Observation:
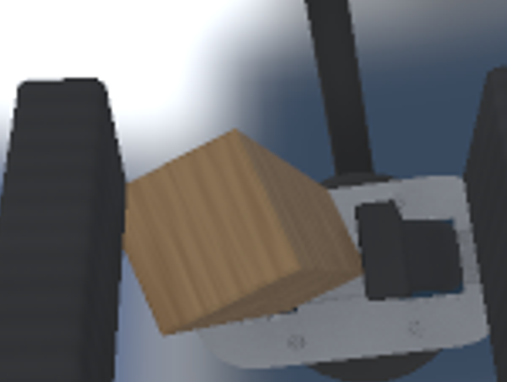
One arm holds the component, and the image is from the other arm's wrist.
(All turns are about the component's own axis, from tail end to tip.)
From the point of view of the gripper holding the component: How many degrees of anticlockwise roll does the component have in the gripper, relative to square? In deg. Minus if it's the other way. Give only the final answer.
-19

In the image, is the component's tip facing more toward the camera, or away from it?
Toward

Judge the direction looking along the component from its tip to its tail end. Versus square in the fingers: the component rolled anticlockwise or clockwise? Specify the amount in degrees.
19° anticlockwise

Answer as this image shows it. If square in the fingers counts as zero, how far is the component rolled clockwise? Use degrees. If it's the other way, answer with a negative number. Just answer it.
-19

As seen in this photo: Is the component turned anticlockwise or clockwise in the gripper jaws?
Anticlockwise
